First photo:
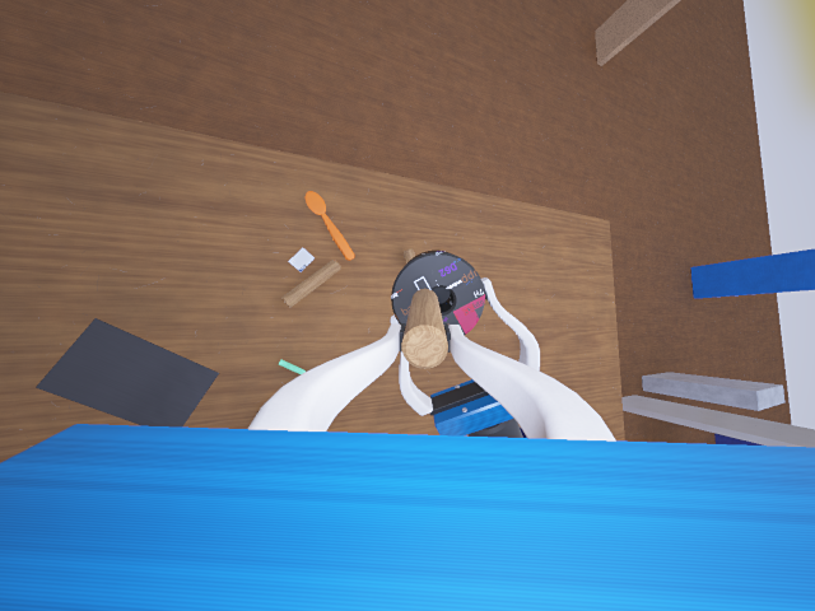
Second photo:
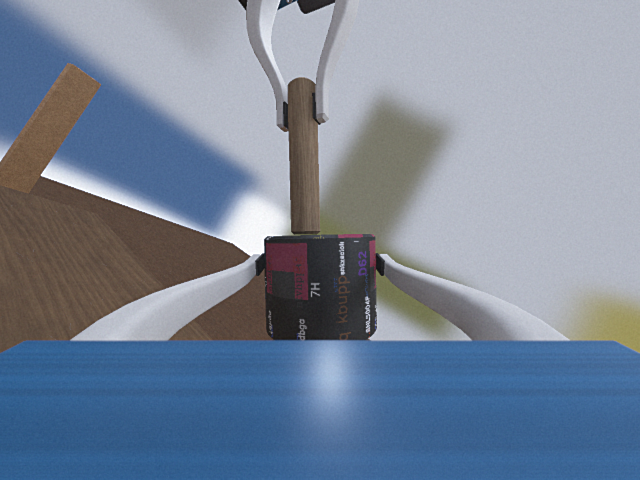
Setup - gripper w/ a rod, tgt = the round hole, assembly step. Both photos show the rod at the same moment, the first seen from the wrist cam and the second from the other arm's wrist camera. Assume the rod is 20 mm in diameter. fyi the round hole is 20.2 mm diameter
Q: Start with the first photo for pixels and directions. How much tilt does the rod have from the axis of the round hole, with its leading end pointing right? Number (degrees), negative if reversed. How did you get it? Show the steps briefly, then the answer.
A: Leading end at (424, 300)
50 mm back along its center line: (424, 317)
If it were straight, that would be at (424, 317)
The difference has a component of 0.0 px right
At about 1.67 px/mm, that's 0.0 / 1.67 = 0.0 mm
Its rear end leans asin(0.0 / 50) = 0° that way
Answer: 0
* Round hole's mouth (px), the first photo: (440, 300)
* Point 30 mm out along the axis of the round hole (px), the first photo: (443, 309)
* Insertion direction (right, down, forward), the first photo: [0.06, -0.22, 0.97]
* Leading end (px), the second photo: (305, 234)
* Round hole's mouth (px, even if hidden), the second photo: (322, 235)
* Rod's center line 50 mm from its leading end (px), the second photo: (304, 161)
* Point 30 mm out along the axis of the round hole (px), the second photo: (321, 189)
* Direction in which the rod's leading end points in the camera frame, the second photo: [0.02, 1.00, 0.02]
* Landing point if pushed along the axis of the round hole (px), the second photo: (305, 235)
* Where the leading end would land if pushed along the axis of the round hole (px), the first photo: (424, 300)
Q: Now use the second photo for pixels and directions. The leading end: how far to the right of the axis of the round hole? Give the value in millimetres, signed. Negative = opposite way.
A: -11.1
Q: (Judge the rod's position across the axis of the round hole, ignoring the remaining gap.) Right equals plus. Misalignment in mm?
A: -11.1 mm
